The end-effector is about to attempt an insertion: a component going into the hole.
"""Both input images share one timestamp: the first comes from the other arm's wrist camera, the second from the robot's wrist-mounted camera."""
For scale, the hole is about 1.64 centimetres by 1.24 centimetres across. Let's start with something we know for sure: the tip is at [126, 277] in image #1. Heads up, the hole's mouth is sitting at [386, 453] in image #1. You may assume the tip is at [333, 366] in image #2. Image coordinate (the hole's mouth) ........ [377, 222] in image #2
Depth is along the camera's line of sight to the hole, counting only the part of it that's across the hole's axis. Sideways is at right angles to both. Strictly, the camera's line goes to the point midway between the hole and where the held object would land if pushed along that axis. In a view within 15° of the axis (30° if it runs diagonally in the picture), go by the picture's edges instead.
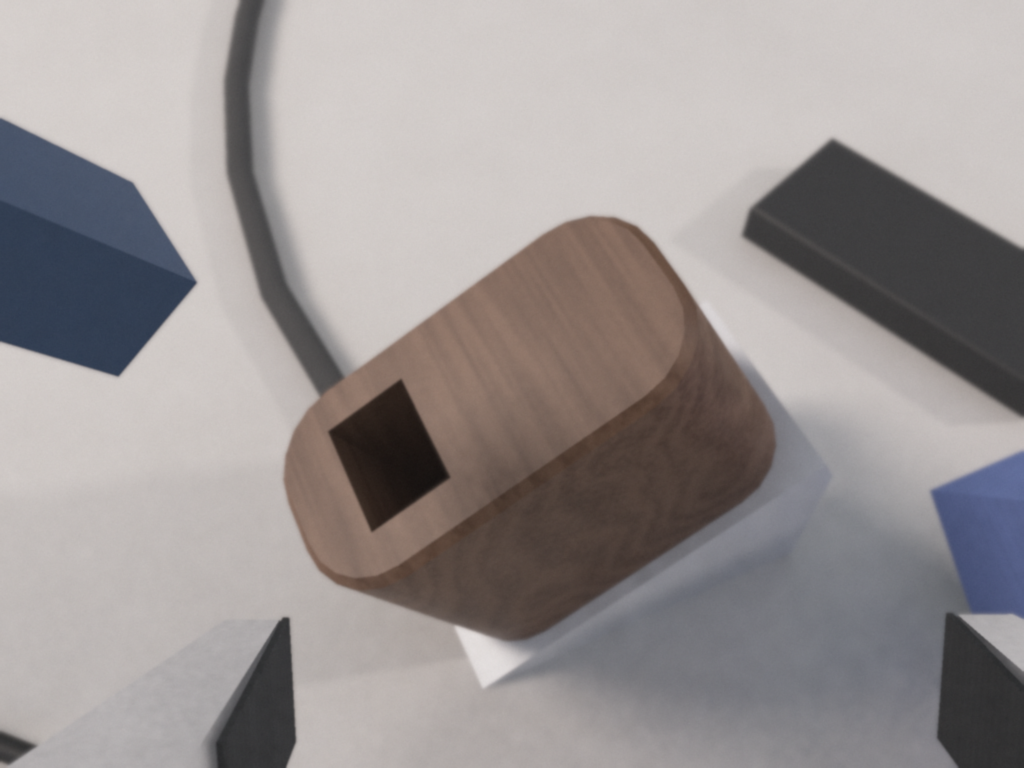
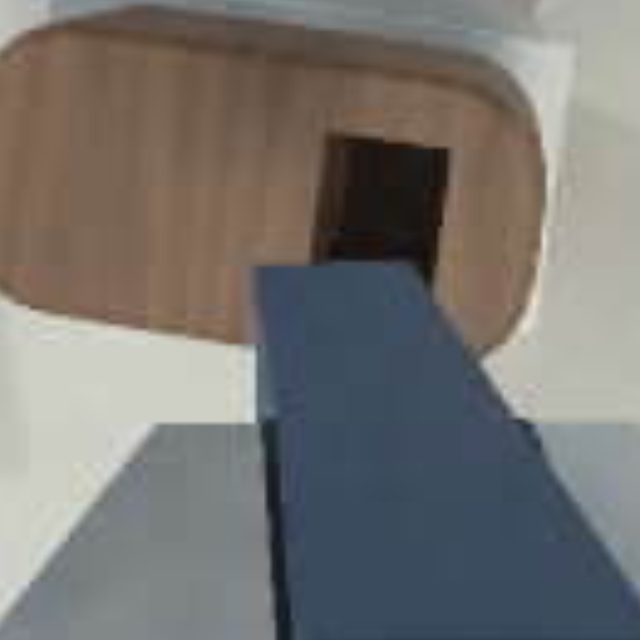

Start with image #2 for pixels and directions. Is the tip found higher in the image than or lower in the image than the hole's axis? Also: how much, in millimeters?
Lower, 5 mm

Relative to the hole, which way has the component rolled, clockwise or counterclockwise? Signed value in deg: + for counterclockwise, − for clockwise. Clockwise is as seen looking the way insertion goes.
+8.3

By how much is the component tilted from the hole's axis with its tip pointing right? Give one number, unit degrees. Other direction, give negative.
-8.1

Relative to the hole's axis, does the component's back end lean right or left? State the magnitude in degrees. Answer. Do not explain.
Right, 8.1°

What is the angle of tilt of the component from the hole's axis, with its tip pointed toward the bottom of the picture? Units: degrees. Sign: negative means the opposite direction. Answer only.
+1.3
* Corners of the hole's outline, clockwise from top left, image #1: [327, 431], [401, 378], [450, 477], [371, 532]
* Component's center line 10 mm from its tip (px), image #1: [34, 240]
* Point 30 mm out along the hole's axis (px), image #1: [239, 369]
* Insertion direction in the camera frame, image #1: [0.42, 0.35, 0.84]
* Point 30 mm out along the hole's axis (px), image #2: [355, 273]
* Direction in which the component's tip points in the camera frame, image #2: [0.01, 0.00, 1.00]
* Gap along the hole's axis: 45 mm
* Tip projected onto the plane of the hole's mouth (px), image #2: [371, 270]
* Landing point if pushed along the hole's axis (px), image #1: [373, 425]
